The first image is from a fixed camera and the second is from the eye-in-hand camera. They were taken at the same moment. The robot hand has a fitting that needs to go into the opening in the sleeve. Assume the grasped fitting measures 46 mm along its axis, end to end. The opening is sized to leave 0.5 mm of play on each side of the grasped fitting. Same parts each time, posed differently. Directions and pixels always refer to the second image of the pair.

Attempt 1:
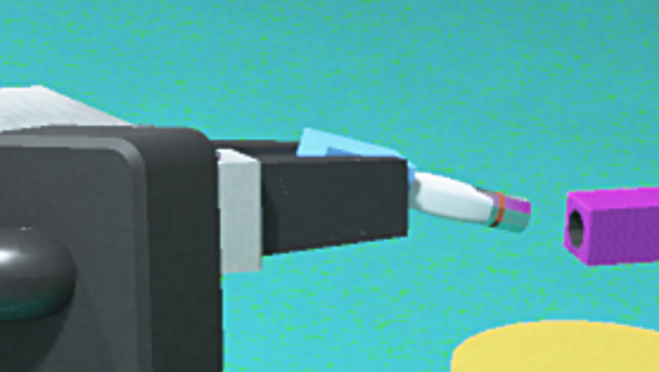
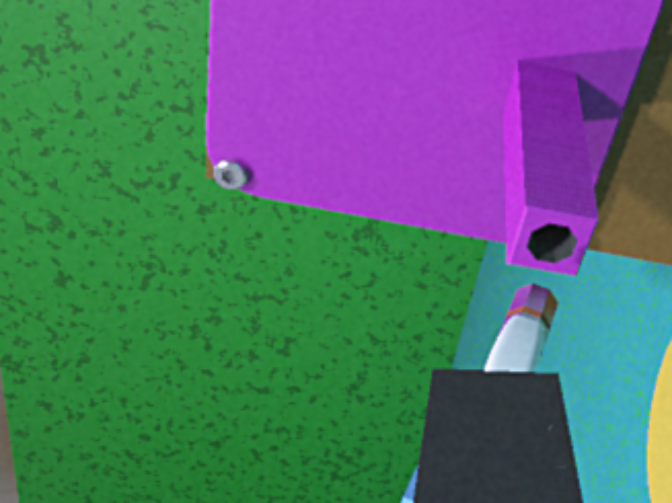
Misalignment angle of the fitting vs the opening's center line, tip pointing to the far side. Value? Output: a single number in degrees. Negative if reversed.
4

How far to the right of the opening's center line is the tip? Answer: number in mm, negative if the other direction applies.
-3.0

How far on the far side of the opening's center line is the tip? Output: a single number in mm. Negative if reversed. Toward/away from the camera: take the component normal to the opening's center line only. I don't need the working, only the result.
3.4

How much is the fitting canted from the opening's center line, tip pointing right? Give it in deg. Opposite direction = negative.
15

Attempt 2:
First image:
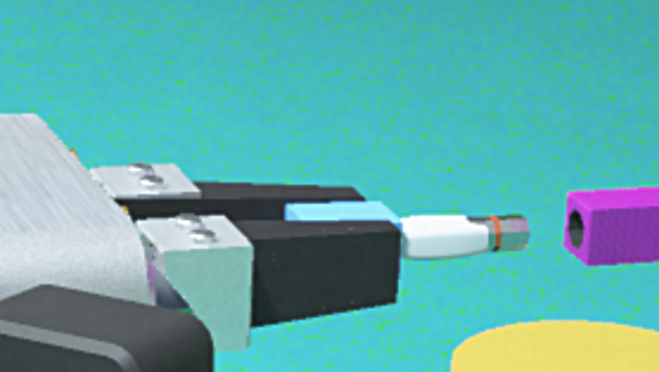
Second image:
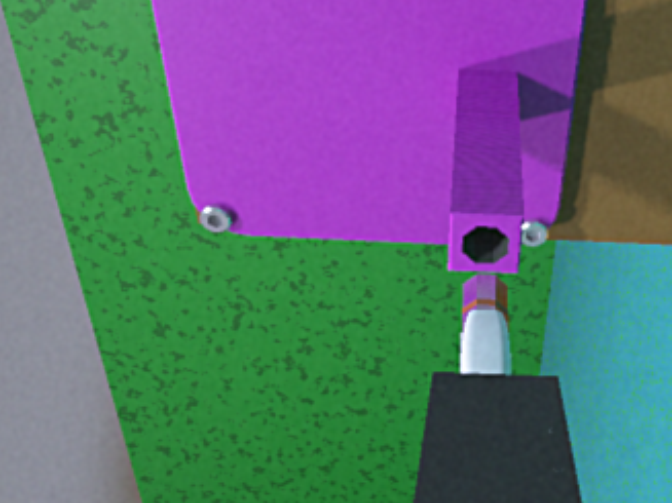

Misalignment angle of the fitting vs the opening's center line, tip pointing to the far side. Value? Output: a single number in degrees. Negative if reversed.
0

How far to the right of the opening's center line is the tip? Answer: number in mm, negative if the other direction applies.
0.0

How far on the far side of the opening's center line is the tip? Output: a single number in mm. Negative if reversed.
0.0

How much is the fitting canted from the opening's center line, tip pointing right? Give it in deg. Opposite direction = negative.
0

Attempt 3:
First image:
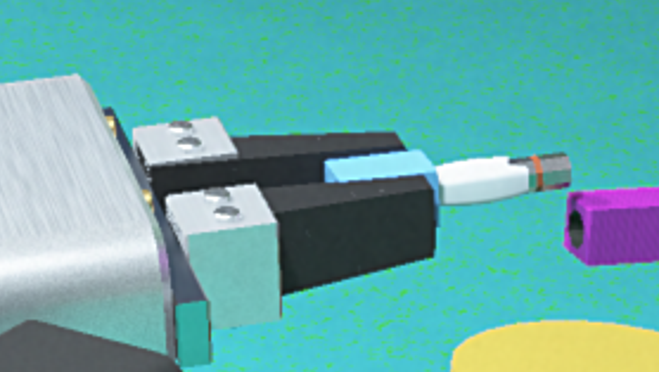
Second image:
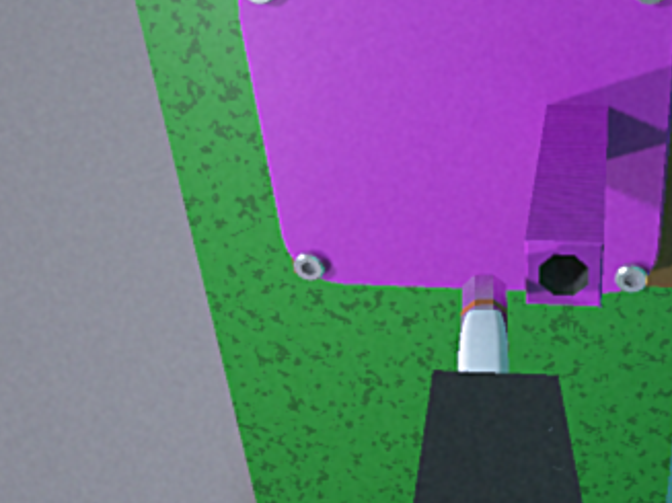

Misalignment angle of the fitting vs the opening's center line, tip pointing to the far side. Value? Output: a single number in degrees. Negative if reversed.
-4

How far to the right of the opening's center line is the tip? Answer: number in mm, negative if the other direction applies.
-11.1

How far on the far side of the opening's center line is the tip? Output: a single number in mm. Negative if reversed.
3.3

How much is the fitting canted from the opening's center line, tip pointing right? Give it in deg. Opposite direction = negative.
-7
